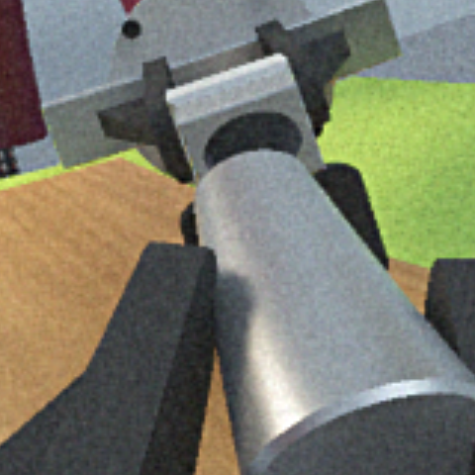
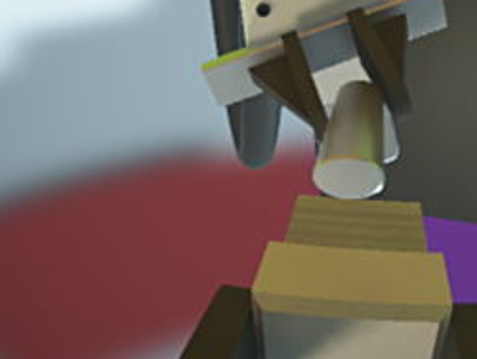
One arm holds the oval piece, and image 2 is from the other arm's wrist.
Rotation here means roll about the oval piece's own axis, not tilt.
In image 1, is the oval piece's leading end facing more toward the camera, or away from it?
away

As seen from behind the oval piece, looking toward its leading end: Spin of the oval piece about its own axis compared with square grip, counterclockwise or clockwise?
counterclockwise

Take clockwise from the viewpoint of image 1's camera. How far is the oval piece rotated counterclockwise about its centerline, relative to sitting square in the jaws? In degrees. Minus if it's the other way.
20
